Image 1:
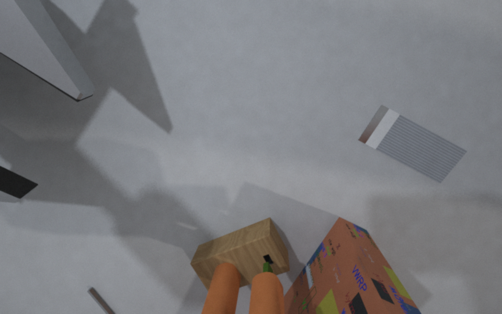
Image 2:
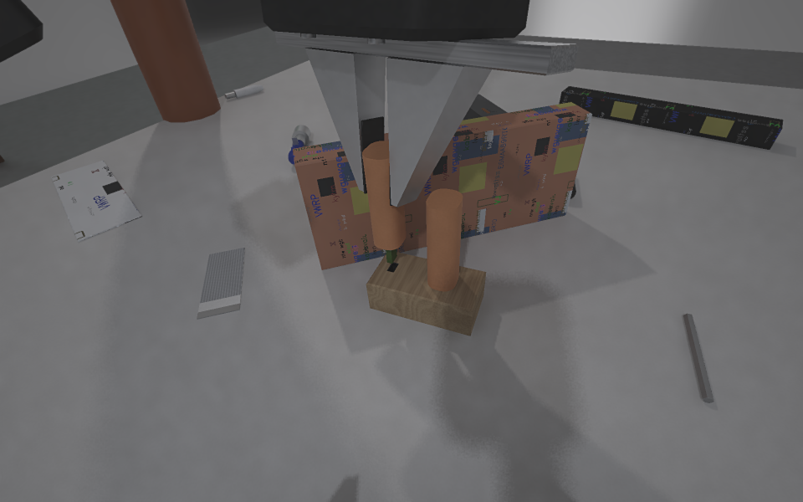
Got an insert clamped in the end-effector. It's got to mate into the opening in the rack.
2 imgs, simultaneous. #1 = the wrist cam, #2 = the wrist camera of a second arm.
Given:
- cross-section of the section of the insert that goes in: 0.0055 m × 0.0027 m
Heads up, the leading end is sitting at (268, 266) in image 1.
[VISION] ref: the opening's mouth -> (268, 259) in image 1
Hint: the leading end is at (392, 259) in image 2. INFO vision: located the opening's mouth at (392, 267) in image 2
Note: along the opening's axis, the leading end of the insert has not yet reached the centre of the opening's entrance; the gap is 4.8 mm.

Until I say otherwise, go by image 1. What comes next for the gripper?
It's lined up and straight, so slide it straight in.
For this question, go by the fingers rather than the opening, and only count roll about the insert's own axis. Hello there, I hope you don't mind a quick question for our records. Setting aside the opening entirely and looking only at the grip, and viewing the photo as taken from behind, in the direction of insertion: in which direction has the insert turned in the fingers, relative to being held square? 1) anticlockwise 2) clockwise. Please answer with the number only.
1
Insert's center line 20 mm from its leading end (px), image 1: (267, 300)
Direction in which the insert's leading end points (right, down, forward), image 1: [0.09, -0.28, 0.95]
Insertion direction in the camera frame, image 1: [0.09, -0.28, 0.95]
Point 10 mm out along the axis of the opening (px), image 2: (391, 250)
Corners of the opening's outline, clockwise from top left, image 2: (392, 262), (398, 263), (393, 271), (387, 270)
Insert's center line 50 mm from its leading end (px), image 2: (382, 159)
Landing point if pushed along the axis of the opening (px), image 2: (392, 267)
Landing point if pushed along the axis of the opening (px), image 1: (268, 259)
